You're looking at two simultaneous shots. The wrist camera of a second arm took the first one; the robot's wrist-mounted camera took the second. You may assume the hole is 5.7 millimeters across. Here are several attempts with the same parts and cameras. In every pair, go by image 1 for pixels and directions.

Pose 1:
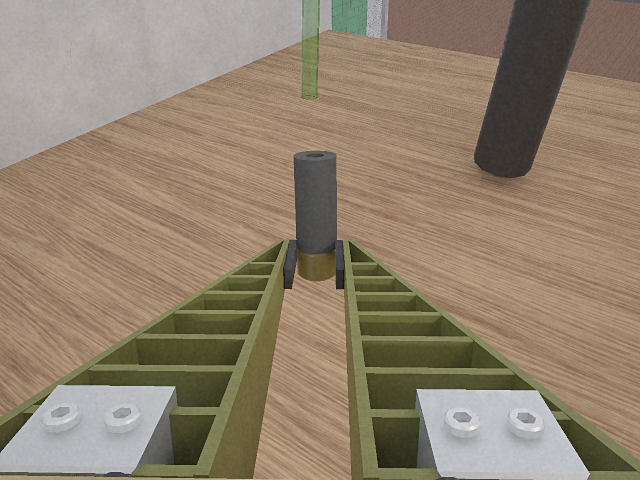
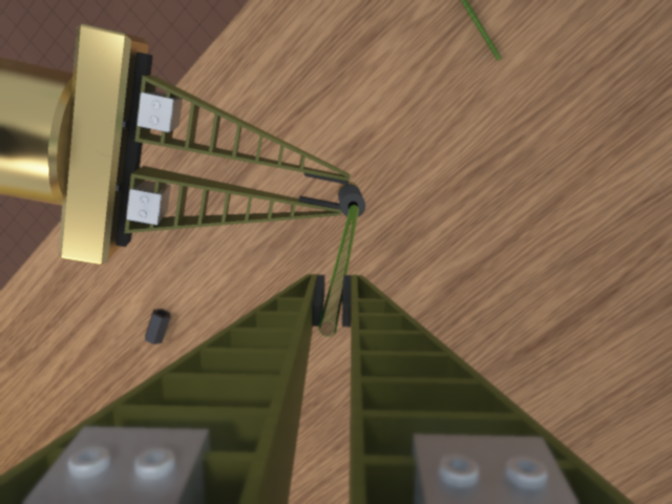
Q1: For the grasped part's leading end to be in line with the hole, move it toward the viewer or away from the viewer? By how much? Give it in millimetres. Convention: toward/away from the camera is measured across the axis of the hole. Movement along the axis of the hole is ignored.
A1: 0.9 mm away
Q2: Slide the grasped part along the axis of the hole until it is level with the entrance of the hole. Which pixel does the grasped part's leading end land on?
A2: [310, 156]

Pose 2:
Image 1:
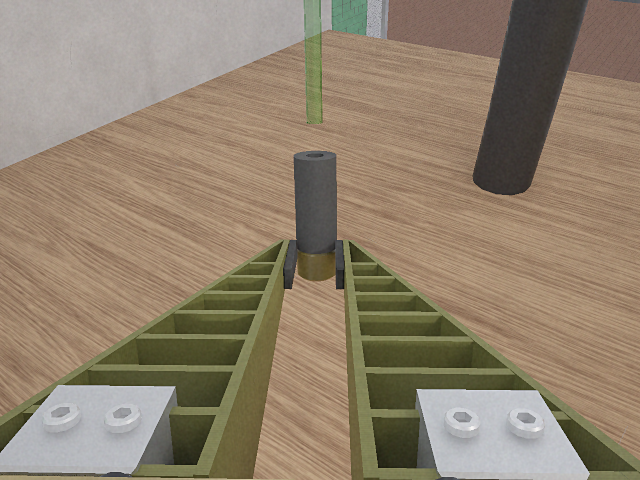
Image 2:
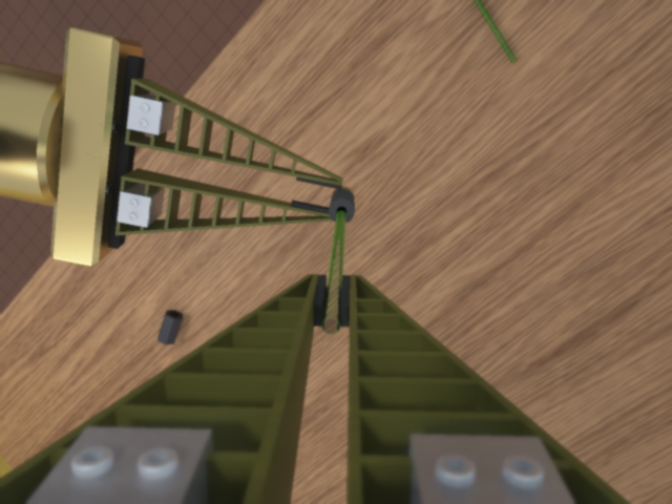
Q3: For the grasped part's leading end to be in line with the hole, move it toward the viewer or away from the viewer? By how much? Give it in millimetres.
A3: 0.0 mm
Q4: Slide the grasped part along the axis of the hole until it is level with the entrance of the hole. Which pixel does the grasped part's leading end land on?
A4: [315, 155]

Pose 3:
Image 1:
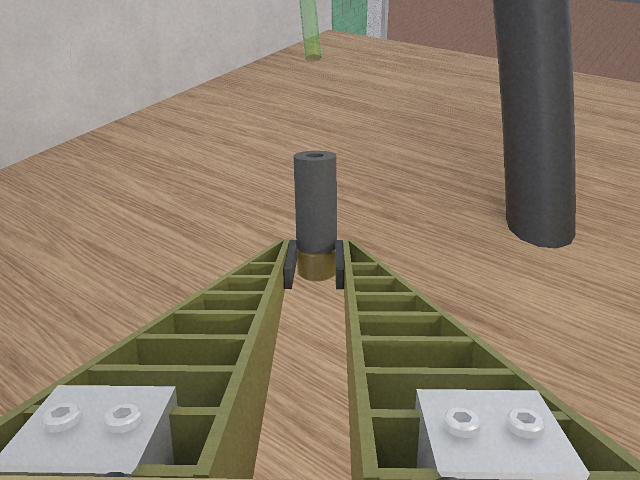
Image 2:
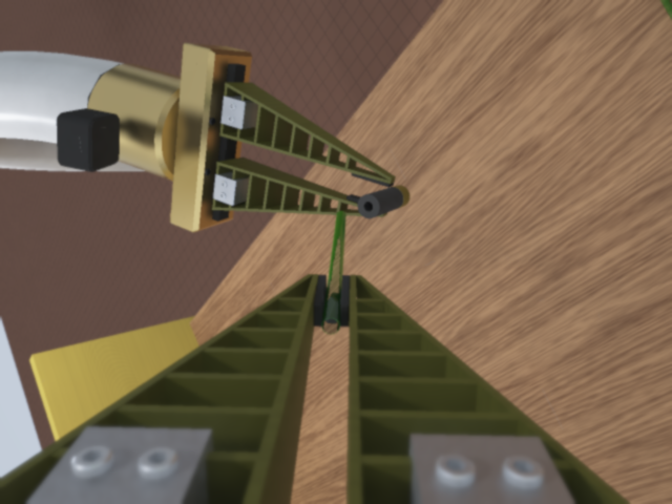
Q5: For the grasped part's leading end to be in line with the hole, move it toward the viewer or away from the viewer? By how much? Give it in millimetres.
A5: 0.0 mm
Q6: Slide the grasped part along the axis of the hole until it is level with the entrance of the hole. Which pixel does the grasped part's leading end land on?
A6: [314, 155]
